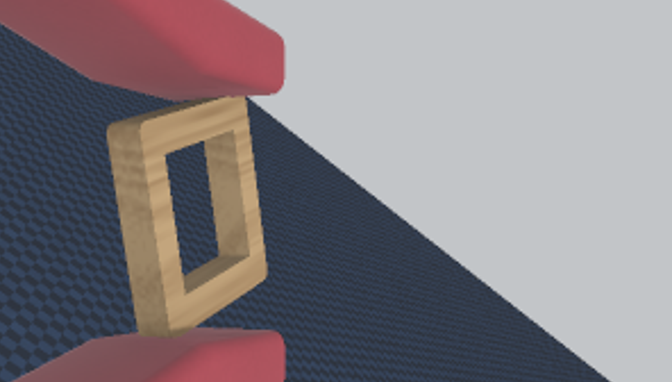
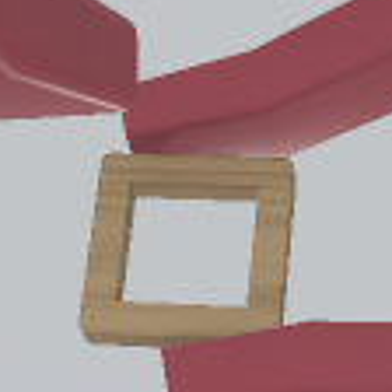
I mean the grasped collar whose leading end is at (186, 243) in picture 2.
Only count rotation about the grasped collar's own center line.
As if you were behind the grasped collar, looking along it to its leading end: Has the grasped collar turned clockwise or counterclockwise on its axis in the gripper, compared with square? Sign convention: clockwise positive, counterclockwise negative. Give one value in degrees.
-15
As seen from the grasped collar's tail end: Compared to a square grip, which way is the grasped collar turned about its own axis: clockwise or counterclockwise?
counterclockwise
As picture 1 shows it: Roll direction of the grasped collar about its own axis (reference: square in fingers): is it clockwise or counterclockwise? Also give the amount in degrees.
15 deg counterclockwise
